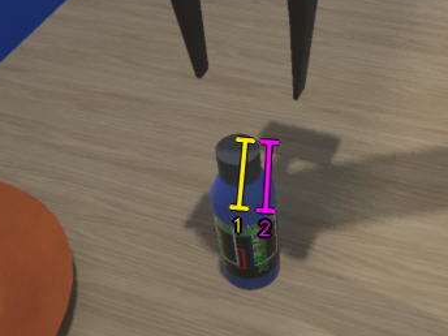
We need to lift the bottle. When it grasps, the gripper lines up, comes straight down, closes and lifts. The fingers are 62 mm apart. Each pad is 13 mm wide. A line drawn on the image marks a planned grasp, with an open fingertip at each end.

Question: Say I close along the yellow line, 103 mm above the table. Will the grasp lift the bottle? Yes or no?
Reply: Yes
